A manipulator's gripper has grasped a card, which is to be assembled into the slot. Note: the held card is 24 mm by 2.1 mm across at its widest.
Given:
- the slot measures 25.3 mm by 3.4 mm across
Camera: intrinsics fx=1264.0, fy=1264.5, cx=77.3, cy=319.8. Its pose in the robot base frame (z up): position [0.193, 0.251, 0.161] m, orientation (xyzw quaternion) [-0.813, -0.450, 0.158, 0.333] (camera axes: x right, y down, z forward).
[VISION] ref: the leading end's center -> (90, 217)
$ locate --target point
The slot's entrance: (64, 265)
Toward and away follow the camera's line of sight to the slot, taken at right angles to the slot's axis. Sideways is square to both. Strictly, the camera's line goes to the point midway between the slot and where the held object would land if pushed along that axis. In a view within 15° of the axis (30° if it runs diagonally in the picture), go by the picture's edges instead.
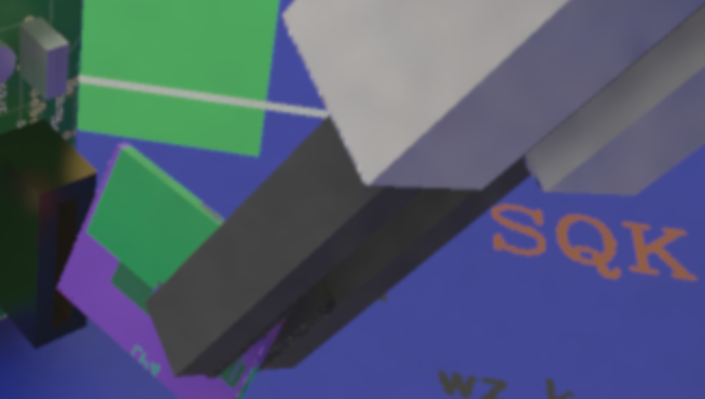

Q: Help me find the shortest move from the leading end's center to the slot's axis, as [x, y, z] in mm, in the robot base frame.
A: [0.0, -1.0, -12.1]
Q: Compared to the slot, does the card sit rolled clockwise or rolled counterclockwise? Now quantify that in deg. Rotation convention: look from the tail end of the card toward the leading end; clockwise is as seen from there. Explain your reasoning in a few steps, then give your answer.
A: Across its leading end, its midline runs from (61, 286) to (121, 143)
Matched to the slot, that would run from (83, 276) to (97, 151)
So it's rolled about 21° clockwise
Answer: 21° clockwise
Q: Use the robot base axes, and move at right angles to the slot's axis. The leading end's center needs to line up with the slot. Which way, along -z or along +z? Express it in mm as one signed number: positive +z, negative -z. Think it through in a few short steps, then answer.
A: Move right ≈ -7.2 mm, along [0.00, 0.85, 0.52]
Move farther from the camera ≈ 9.8 mm, along [0.00, 0.52, -0.85]
z: -7.2 × 0.52 + 9.8 × -0.85 = -12.1 mm
Answer: -12.1
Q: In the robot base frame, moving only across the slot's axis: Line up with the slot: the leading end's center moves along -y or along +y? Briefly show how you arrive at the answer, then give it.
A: Move right ≈ -7.2 mm, along [0.00, 0.85, 0.52]
Move farther from the camera ≈ 9.8 mm, along [0.00, 0.52, -0.85]
y: -7.2 × 0.85 + 9.8 × 0.52 = -1.0 mm
Answer: -y
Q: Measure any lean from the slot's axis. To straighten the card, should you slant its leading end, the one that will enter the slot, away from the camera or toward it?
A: away
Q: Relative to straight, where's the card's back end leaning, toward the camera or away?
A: It's leaning away from the camera.
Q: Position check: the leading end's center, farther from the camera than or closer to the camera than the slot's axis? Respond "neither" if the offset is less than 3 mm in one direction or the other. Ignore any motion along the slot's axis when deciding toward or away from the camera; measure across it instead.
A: Closer
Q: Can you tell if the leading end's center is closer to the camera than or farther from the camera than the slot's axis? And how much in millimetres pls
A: 9.8 mm closer
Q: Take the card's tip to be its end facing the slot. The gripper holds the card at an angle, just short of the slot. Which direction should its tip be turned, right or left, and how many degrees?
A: Right, 6 degrees
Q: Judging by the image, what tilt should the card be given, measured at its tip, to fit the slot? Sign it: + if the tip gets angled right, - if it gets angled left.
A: 6°
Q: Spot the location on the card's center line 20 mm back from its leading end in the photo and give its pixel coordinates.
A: (192, 303)
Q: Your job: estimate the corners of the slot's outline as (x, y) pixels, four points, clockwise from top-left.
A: (57, 204), (78, 195), (71, 320), (52, 328)
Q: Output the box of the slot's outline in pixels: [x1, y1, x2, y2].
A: [52, 195, 78, 328]
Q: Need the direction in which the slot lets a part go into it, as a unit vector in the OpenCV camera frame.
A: [-0.55, -0.63, 0.56]
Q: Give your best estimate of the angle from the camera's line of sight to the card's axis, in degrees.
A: 61
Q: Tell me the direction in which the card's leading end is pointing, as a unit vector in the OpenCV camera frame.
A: [-0.66, -0.60, 0.45]
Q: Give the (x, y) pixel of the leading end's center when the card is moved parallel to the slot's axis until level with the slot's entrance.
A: (73, 200)
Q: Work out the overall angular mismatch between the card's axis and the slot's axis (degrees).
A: 9
